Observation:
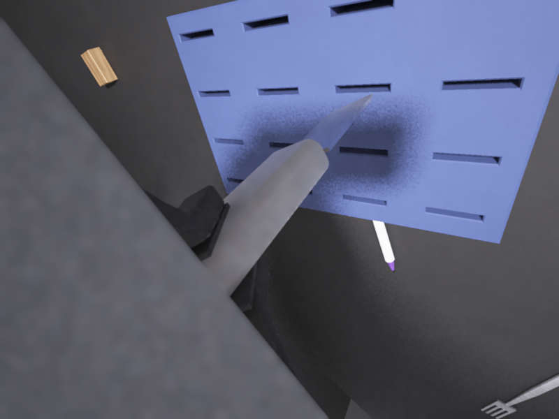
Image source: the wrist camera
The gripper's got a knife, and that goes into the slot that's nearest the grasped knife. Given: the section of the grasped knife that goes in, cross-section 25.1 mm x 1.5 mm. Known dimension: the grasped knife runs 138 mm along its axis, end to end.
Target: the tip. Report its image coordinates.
[352, 103]
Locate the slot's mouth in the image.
[361, 89]
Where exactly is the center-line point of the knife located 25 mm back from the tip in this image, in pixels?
[333, 123]
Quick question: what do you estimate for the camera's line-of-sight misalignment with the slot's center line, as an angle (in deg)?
24
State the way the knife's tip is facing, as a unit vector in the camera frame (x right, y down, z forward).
[0.49, -0.59, 0.64]
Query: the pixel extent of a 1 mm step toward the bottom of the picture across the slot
2.1
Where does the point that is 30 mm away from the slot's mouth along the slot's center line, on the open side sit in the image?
[339, 111]
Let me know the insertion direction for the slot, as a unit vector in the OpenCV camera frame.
[0.49, -0.58, 0.65]
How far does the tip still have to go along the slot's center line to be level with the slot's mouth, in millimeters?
6.2 mm
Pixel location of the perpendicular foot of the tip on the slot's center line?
[357, 93]
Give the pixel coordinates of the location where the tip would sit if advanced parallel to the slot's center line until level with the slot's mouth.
[356, 98]
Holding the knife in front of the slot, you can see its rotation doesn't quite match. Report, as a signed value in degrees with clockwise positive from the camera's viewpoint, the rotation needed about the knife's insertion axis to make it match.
+23 degrees
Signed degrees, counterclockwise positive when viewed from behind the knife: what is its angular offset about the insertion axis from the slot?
+23
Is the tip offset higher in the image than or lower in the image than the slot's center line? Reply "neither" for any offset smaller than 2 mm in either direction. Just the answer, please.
Lower
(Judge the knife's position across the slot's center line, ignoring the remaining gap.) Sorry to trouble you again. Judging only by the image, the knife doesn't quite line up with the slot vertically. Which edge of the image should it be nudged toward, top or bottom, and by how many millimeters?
Top, 5.1 mm
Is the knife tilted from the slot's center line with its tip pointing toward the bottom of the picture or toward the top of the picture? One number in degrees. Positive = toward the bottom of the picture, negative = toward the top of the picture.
-1
